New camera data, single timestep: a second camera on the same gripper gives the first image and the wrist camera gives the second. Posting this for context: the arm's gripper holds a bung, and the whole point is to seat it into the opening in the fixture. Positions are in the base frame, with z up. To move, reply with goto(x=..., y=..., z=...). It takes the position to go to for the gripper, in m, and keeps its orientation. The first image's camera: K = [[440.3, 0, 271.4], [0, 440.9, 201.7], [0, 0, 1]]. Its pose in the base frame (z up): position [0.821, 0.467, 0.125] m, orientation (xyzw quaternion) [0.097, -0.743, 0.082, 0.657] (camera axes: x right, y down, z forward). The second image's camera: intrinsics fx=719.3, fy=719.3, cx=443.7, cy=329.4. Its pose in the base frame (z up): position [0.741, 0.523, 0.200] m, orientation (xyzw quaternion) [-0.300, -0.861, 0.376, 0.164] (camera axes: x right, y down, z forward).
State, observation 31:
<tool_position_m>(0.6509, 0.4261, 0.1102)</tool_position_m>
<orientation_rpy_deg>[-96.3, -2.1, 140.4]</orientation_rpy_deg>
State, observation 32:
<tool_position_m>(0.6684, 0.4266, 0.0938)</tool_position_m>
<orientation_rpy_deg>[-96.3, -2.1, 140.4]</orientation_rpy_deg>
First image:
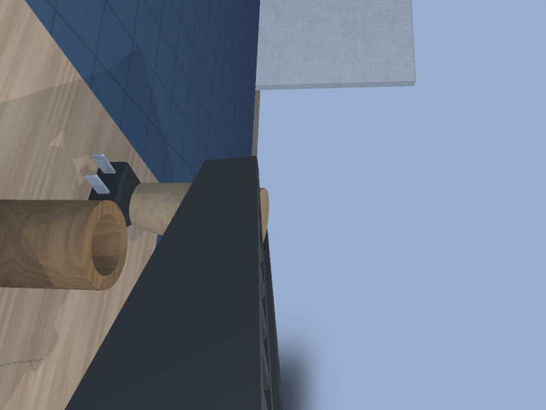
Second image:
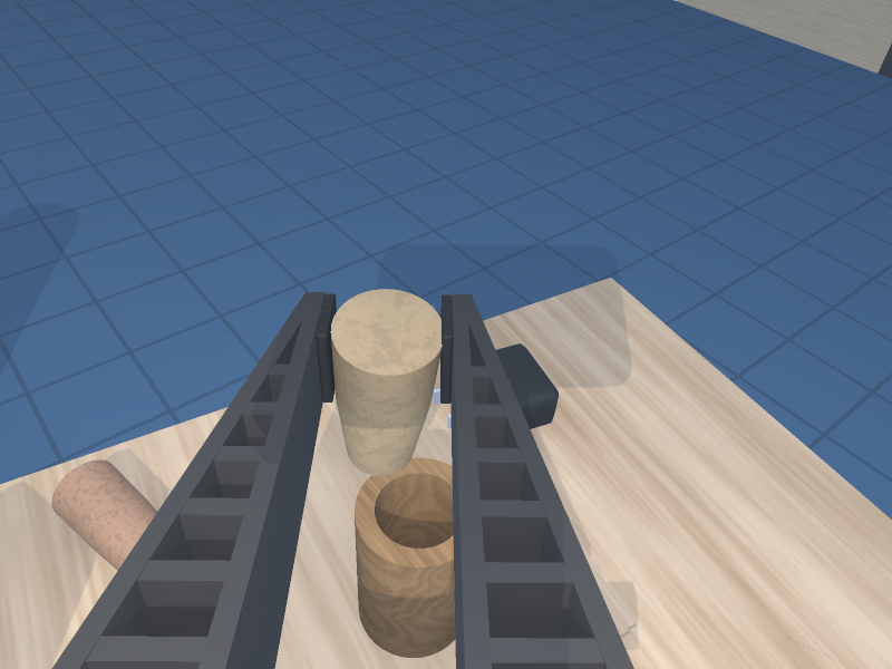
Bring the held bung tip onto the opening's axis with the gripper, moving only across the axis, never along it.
goto(x=0.6668, y=0.4407, z=0.0938)
